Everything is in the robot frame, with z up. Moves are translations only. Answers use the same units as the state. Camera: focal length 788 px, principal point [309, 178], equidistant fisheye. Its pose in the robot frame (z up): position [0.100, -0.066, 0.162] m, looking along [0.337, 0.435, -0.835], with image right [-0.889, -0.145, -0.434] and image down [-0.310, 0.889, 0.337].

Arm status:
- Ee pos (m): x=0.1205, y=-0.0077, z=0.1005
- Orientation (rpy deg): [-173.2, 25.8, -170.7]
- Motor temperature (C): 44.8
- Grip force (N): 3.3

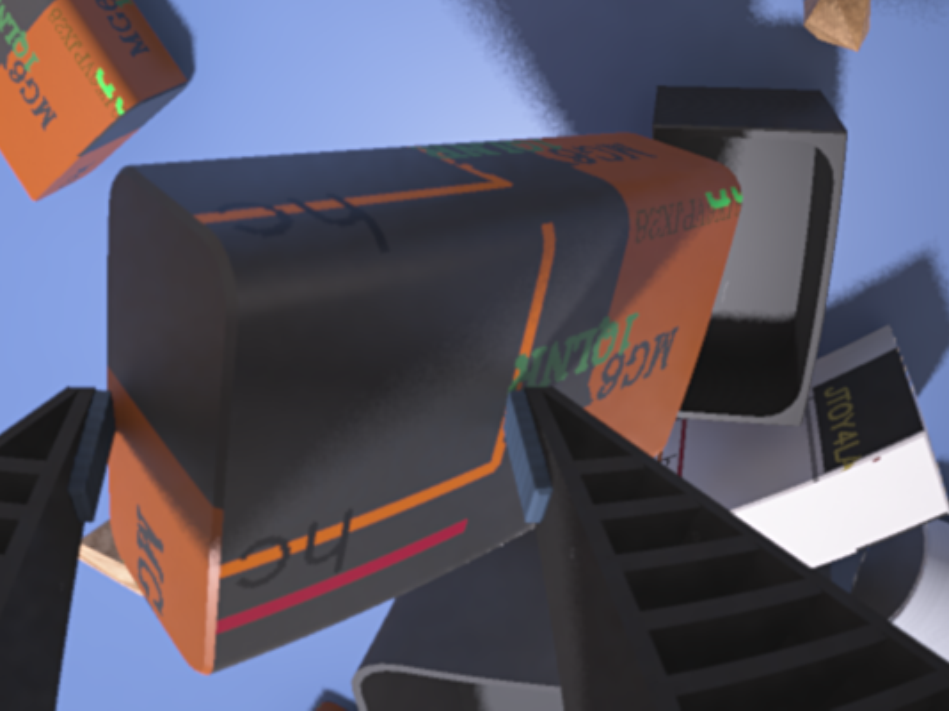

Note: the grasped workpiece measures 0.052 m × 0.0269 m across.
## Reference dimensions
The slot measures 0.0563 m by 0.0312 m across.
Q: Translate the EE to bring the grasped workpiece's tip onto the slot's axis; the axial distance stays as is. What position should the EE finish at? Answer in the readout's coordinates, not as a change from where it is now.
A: x=0.1022, y=-0.0087, z=0.1005
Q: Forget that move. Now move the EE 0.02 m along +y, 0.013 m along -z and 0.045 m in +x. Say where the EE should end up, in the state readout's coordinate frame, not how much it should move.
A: x=0.1655, y=0.0123, z=0.0875
